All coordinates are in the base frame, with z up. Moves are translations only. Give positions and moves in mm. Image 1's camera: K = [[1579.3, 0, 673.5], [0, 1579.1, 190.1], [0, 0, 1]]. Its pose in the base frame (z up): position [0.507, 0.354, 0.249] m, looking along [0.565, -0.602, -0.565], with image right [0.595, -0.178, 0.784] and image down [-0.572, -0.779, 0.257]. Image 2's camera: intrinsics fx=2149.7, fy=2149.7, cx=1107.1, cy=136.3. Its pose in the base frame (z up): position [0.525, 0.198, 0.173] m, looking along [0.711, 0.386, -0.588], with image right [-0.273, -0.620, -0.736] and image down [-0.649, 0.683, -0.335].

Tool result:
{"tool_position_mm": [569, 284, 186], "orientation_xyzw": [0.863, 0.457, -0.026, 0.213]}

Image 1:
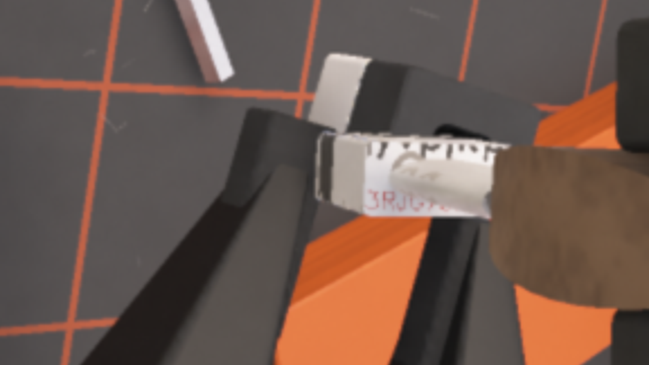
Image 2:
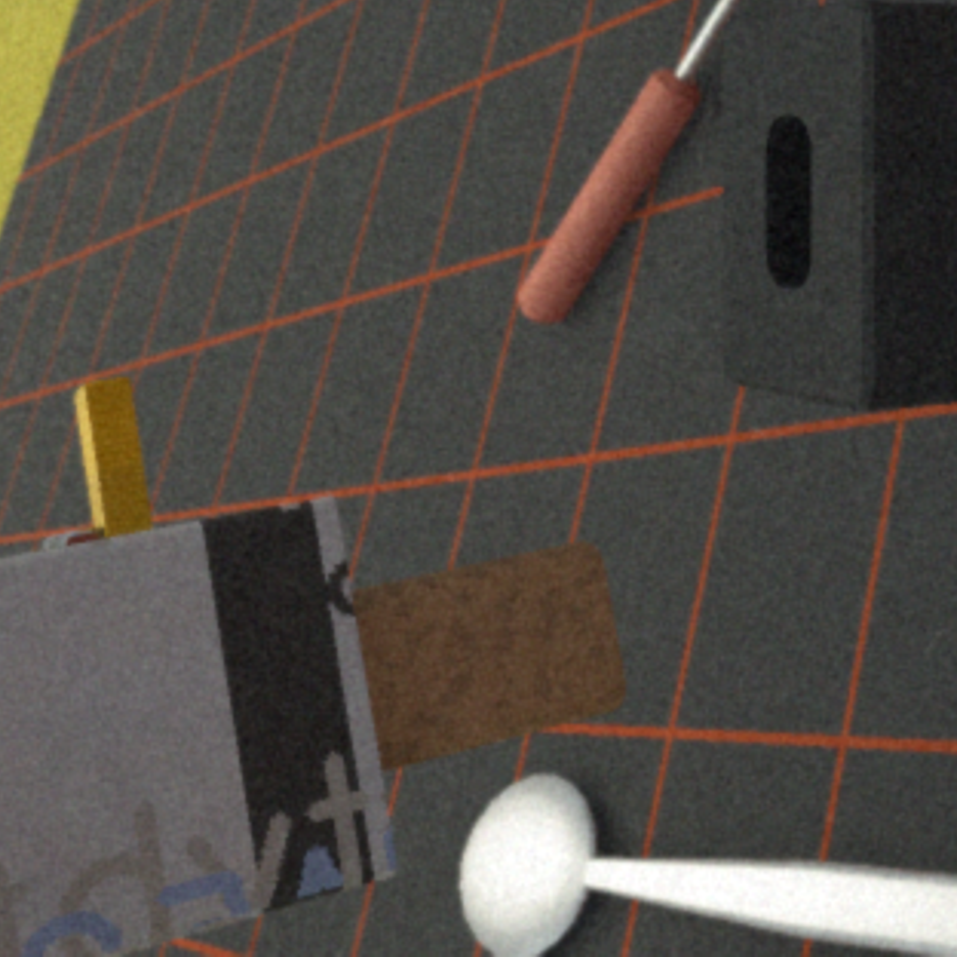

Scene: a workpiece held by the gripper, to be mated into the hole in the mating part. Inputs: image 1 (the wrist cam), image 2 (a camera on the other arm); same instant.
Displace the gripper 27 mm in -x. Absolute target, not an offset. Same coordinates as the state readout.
[542, 284, 186]
